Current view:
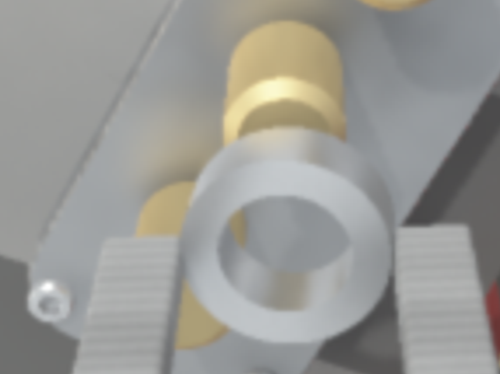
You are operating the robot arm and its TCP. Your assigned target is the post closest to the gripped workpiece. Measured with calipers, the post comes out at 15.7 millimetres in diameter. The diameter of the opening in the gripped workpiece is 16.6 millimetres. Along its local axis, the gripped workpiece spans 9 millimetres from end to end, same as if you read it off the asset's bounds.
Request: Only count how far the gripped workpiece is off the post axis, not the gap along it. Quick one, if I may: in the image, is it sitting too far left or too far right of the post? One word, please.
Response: right
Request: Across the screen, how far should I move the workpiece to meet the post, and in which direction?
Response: 1.2 mm to the left
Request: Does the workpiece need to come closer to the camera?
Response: Yes.
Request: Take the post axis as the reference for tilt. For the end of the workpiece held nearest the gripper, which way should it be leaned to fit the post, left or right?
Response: right
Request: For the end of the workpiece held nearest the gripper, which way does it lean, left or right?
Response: left
